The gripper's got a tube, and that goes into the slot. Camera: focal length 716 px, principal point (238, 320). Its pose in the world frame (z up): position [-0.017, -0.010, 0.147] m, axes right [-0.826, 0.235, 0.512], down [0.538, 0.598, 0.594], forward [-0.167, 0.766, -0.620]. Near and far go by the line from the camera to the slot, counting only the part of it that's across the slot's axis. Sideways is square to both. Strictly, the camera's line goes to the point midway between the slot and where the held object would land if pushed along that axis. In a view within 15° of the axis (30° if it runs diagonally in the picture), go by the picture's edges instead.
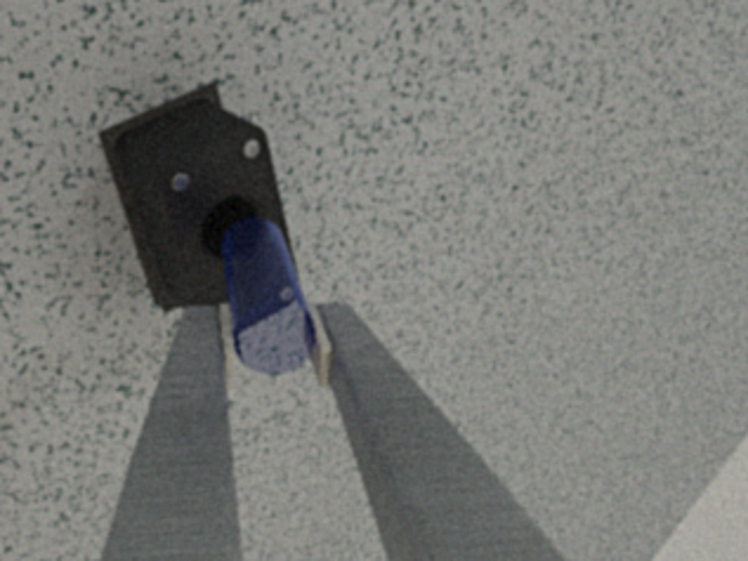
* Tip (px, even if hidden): (253, 246)
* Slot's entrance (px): (233, 231)
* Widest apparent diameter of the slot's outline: 65 px
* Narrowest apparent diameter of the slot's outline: 52 px
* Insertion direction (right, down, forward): [-0.48, -0.46, 0.75]
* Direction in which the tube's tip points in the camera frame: [-0.06, -0.43, 0.90]
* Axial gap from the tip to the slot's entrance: 10 mm
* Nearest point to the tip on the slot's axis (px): (253, 246)
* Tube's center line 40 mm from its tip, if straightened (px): (349, 320)
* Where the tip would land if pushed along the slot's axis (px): (233, 231)
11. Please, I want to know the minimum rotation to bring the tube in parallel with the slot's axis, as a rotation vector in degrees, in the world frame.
[-15, -20, -4]
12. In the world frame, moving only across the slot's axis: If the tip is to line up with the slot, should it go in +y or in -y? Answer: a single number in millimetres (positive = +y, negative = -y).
0
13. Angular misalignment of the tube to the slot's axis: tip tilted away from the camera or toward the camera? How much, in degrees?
Away, 22°
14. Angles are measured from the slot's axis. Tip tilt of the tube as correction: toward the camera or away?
As correction, the tip should be tilted 22° toward the camera.
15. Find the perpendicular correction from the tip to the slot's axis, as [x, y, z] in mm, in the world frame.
[-0.1, 0.0, 0.0]
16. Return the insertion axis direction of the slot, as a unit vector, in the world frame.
[0.02, 0.19, -0.98]
